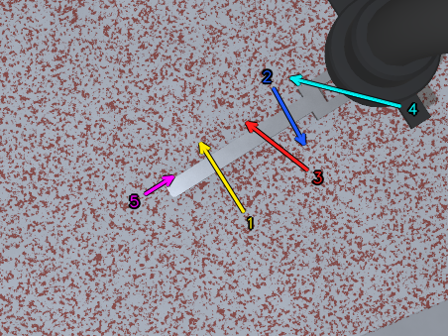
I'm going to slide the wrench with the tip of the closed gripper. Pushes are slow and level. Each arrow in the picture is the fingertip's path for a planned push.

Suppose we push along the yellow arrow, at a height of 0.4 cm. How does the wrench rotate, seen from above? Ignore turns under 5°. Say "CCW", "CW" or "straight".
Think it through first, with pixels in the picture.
The push goes from [243, 211] to [200, 143].
In the picture, it goes mostly up.
The center of mass is at [262, 132].
The push's line passes left of the center of mass.
Pushing up, left of the center of mass, turns it clockwise.
Answer: CW
